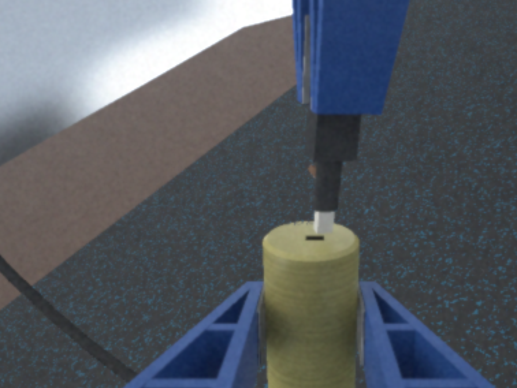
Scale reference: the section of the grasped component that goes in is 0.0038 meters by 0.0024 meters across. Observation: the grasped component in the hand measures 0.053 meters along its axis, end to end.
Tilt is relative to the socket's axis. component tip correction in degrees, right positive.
5

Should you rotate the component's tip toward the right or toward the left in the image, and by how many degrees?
Toward the right, 5°

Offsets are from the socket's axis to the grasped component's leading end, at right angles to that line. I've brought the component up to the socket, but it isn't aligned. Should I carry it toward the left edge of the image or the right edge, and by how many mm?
The left edge, 2 mm

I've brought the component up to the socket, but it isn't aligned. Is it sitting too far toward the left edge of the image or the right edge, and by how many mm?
The right edge, 2 mm

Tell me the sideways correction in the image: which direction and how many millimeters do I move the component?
Left, 2 mm

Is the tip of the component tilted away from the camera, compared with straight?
Yes

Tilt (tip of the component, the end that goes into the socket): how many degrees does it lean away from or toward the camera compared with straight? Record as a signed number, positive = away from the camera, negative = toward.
4°

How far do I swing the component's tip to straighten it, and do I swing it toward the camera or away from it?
4°, toward the camera
